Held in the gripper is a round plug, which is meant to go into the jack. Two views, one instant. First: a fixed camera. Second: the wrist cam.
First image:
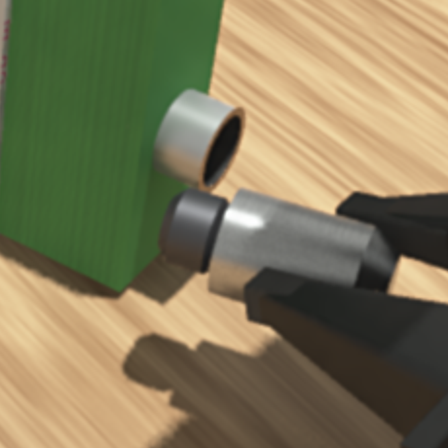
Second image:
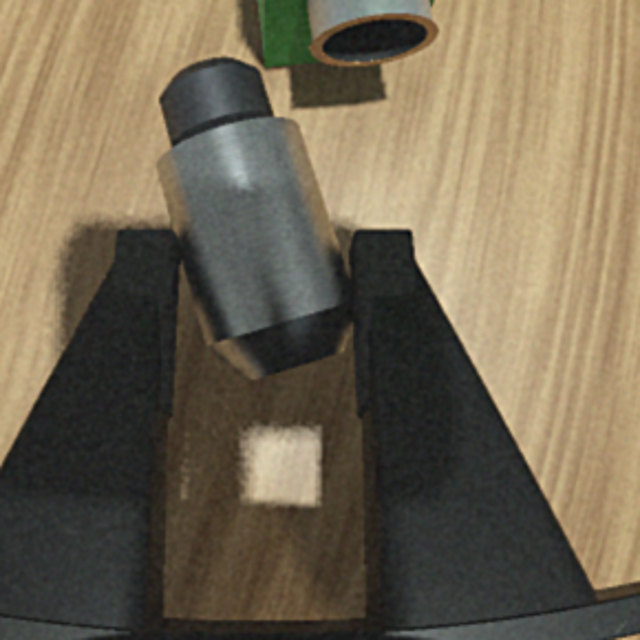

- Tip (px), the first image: [167, 221]
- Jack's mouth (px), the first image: [222, 151]
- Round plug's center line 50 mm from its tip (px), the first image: [382, 288]
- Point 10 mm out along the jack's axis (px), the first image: [259, 167]
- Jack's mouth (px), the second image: [374, 41]
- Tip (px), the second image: [206, 74]
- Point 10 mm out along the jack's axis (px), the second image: [384, 94]
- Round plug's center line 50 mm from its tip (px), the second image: [291, 356]
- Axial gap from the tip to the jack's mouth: 2.4 mm
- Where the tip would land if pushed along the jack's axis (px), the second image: [204, 61]
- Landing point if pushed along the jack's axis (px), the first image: [158, 217]

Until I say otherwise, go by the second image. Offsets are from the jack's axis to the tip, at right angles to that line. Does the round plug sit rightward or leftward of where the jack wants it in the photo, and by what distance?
Leftward, 30.0 mm

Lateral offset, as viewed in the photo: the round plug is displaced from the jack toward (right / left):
Left

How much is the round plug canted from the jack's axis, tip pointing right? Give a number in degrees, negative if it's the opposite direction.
-11

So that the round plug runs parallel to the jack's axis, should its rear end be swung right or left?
Left

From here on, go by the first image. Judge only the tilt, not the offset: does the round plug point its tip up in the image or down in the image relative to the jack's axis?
Down
